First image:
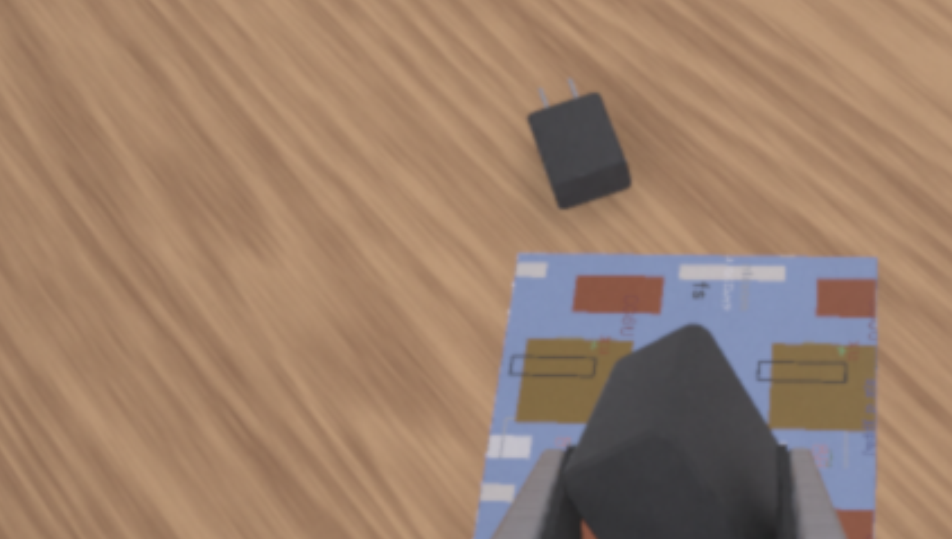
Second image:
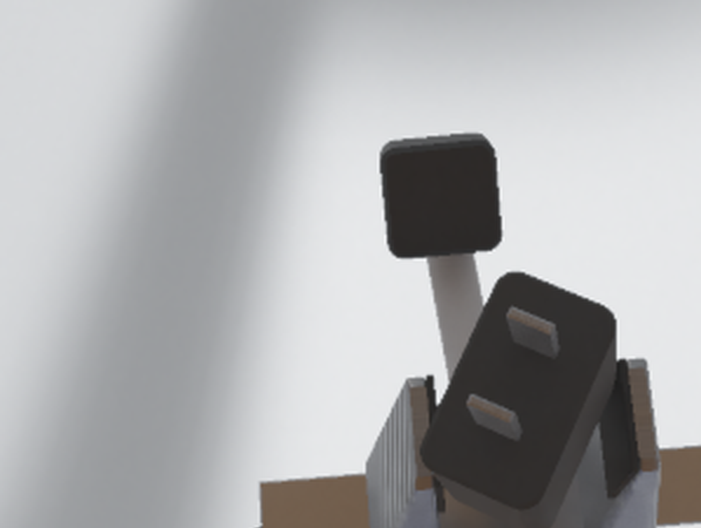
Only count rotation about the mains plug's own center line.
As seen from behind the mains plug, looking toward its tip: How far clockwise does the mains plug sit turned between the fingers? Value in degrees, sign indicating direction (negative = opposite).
-29.9
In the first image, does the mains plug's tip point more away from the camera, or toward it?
away
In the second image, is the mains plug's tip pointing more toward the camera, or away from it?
toward
